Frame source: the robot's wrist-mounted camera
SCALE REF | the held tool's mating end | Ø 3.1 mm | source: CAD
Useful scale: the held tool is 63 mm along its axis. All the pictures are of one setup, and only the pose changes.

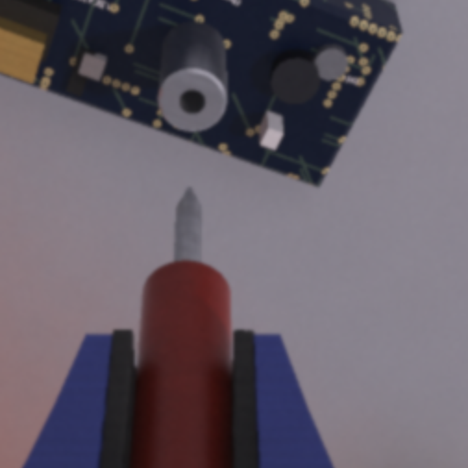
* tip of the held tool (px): [189, 188]
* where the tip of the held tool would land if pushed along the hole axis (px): [192, 101]

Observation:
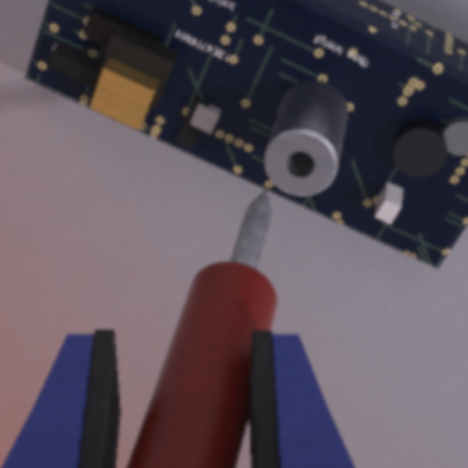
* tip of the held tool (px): [265, 191]
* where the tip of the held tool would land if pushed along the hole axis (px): [273, 164]

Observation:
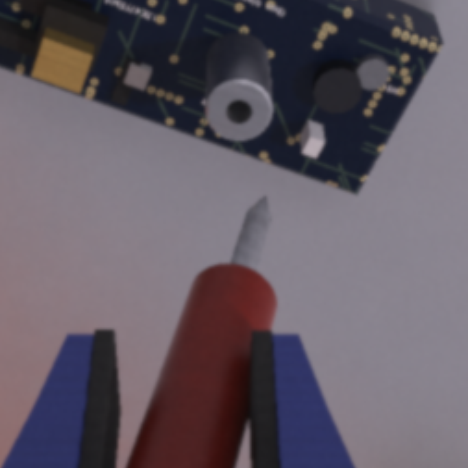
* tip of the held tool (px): [264, 197]
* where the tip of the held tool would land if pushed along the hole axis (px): [259, 103]

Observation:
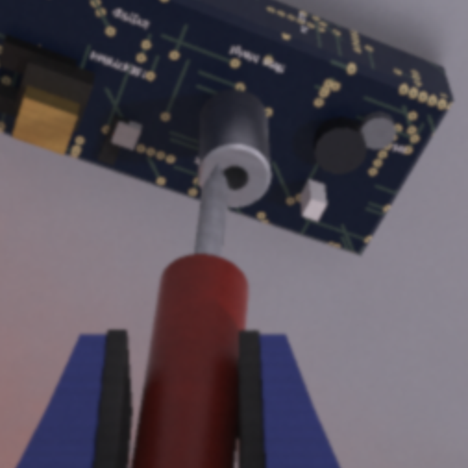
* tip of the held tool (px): [218, 164]
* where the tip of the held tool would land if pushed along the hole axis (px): [218, 135]

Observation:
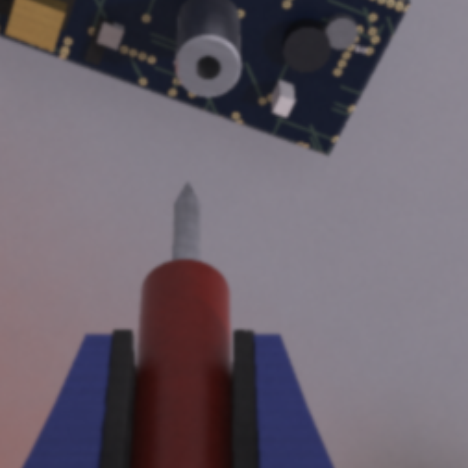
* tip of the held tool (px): [187, 183]
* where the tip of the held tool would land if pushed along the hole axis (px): [191, 68]
